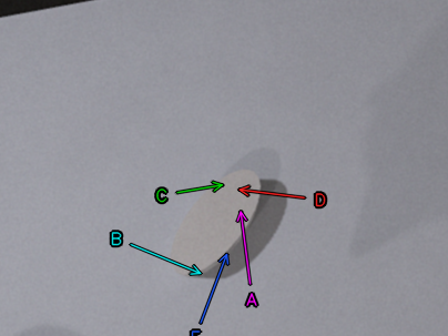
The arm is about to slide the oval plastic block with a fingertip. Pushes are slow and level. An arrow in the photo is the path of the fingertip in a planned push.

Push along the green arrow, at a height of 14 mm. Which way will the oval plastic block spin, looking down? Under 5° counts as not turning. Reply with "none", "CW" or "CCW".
CW
